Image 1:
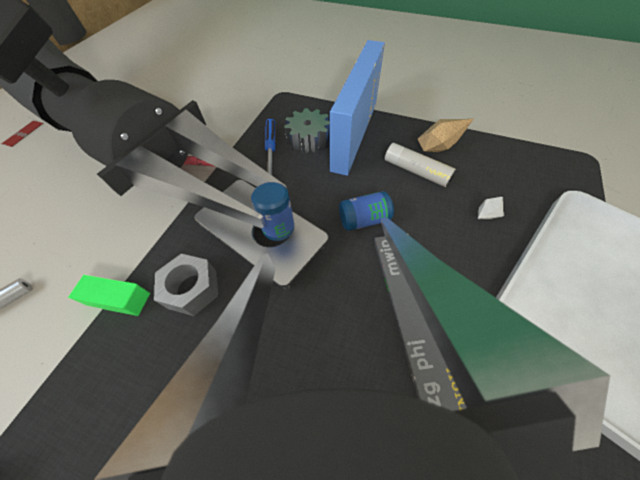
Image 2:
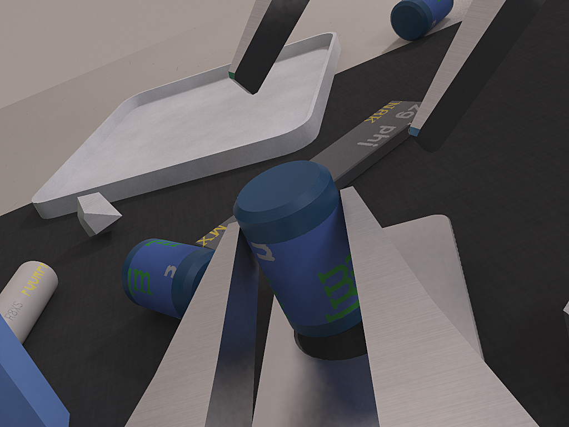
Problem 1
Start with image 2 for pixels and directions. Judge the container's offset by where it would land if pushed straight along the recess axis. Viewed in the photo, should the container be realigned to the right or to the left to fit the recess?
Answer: Right
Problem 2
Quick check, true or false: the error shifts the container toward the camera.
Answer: False
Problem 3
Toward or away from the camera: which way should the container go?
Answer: Toward the camera
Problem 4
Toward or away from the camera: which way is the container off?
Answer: Away from the camera
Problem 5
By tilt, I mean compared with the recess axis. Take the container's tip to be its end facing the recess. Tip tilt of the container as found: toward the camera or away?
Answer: As found, the tip is tilted 2° away from the camera.
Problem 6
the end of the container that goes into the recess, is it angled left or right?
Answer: right
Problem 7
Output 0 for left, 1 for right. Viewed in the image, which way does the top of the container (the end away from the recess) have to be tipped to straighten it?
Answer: 1
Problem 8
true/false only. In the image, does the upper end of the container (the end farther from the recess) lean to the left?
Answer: true
